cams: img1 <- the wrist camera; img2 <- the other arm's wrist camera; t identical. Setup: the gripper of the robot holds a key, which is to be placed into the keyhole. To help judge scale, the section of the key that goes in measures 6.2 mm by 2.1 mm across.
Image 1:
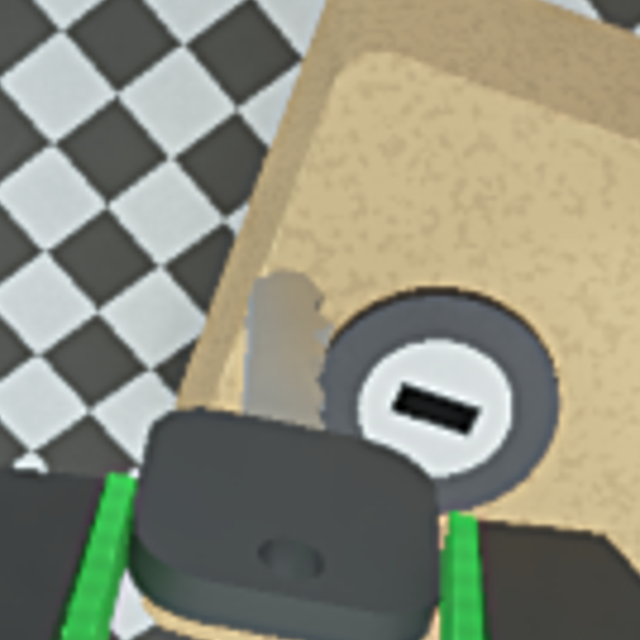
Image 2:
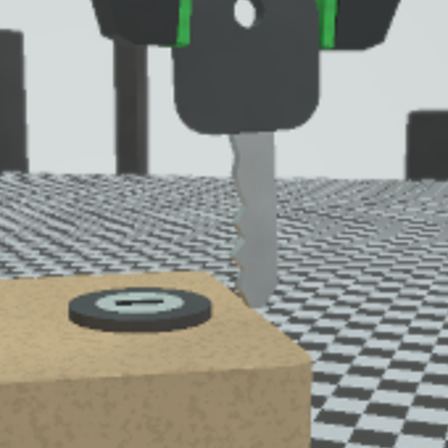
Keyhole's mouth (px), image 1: (435,409)
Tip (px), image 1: (291,282)
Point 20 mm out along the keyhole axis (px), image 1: (445,547)
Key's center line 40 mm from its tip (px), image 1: (285,598)
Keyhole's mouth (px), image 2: (139,302)
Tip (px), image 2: (254,306)
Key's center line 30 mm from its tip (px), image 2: (246,77)
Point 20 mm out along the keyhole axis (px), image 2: (137,158)
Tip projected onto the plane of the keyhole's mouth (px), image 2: (254,308)
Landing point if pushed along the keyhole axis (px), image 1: (291,281)

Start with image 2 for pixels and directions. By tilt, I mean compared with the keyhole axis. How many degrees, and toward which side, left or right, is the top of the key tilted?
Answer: 2 degrees, left

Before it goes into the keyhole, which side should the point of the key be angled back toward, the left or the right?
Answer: It should be angled back toward the left.

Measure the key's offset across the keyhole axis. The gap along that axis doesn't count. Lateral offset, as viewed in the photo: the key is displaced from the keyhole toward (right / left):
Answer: Right

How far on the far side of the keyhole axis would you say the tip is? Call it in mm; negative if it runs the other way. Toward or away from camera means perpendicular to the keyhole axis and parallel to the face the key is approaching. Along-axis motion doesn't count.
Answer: -3.2

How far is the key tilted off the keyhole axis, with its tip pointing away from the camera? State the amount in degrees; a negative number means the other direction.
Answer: -1

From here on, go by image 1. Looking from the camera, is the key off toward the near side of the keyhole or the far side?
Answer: Near side

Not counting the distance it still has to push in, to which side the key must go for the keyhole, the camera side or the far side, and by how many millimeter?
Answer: To the far side, 11.3 mm.

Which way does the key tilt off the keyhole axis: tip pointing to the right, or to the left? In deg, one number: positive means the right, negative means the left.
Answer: -1
